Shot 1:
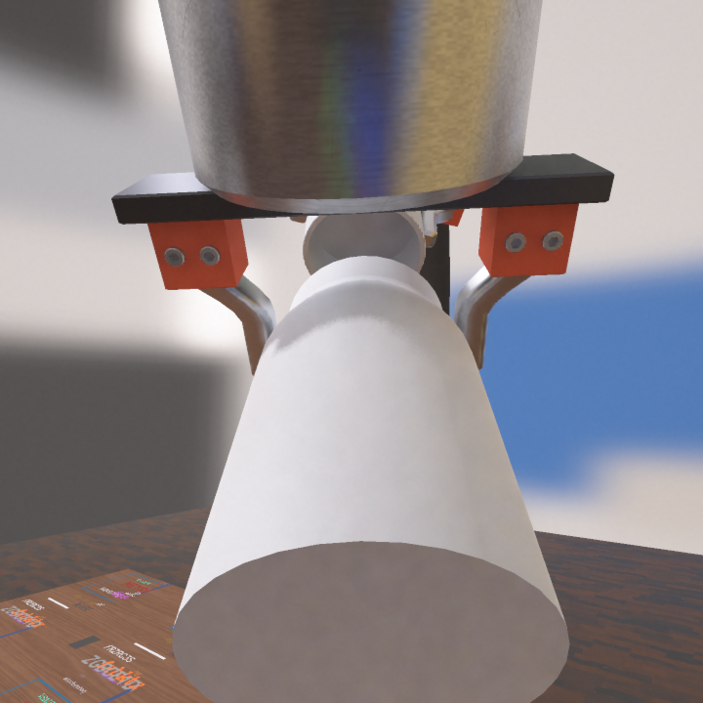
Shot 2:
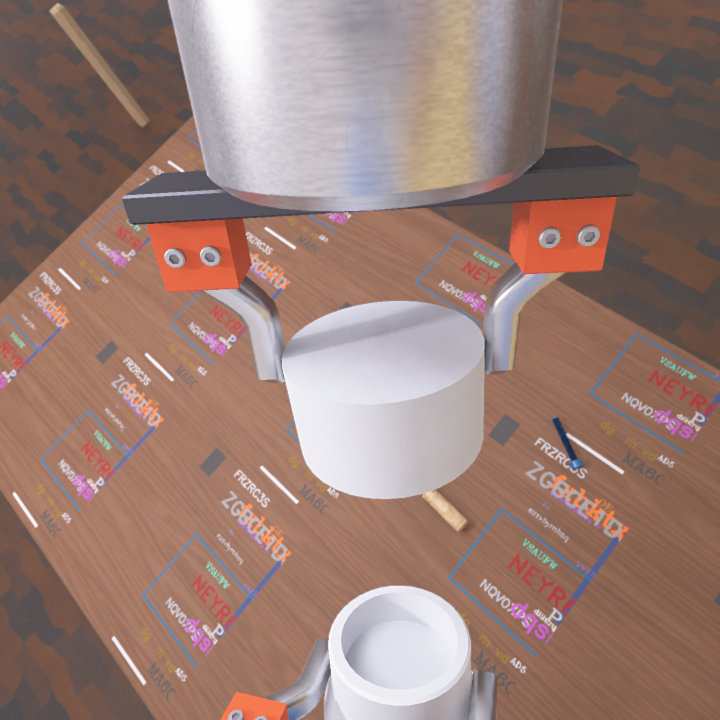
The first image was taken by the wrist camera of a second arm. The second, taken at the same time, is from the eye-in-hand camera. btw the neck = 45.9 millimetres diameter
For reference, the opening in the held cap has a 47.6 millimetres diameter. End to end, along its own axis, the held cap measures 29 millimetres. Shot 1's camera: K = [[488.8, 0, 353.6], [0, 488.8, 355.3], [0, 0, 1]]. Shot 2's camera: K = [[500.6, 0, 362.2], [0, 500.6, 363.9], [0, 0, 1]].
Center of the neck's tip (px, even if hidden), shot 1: (365, 328)
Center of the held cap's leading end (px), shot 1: (364, 254)
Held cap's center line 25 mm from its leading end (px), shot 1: (364, 222)
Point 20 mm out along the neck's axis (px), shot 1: (365, 297)
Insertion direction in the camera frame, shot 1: [-0.02, 0.55, -0.84]
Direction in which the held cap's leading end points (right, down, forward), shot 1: [-0.01, 0.73, -0.68]
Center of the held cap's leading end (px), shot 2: (391, 431)
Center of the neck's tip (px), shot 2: (398, 635)
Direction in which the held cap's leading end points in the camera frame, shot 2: [0.11, 0.85, 0.52]
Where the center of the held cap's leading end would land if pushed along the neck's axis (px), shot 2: (399, 623)
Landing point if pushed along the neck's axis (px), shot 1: (364, 342)
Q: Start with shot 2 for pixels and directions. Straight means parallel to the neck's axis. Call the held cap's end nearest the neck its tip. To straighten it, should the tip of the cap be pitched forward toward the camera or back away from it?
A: The tip should be pitched forward toward the camera.
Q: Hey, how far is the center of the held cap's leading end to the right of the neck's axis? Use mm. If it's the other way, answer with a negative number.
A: 0.6
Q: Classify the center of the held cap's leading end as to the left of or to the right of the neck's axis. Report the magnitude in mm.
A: Right, 0.6 mm
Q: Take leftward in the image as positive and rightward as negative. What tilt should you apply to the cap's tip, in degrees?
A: 3°
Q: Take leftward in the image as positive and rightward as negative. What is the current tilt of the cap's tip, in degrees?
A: -3°
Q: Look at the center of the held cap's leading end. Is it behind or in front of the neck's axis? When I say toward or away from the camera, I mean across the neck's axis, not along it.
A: Behind
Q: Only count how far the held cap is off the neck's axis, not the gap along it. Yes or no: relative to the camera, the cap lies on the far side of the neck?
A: Yes
